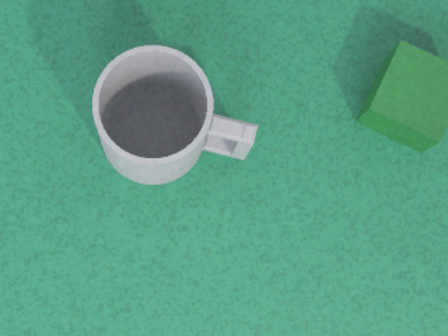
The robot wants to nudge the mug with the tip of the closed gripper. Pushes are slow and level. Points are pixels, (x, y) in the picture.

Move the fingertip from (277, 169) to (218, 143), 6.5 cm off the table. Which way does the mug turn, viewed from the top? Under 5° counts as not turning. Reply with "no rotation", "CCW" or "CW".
no rotation

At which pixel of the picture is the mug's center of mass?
(162, 123)

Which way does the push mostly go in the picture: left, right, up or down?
left
